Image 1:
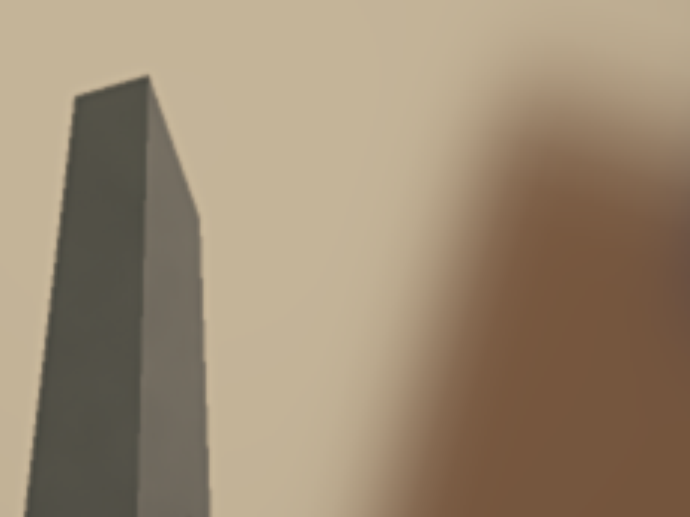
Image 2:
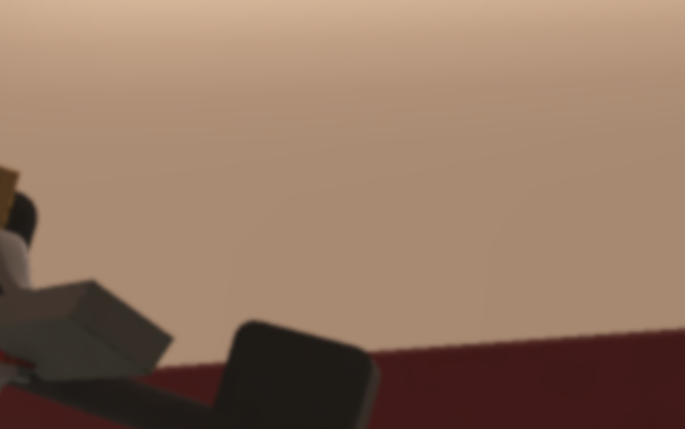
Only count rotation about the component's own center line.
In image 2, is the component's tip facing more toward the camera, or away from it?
Toward
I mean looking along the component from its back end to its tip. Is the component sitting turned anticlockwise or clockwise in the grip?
Anticlockwise
